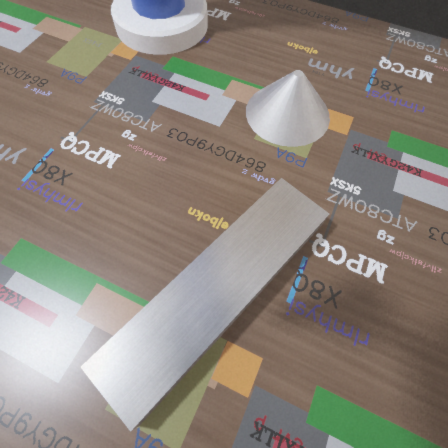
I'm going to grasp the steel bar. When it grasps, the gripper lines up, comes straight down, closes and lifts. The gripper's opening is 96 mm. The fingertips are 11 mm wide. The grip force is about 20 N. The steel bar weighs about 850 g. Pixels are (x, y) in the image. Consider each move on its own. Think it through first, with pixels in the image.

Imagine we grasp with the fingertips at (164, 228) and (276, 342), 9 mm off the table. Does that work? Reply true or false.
Way in: clear.
The fingers overlap it by 8 mm from their tips.
Width at the pads: 39 mm
Once gripped, the pads press on it head-on.
Weight: about 850 g
Center of mass: (219, 285), 0 mm horizontally from the middle of where it's gripped
The pads can hold that.
Answer: true

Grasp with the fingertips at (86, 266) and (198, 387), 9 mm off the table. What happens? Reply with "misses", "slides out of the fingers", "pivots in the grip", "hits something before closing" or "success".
Way in: clear.
The fingers overlap it by 9 mm from their tips.
Width at the pads: 40 mm
Once gripped, the pads press on it about 10° from head-on.
Weight: about 850 g
Center of mass: (219, 285), 47 mm horizontally from the middle of where it's gripped
That's more twist than the pads can resist.
Answer: pivots in the grip
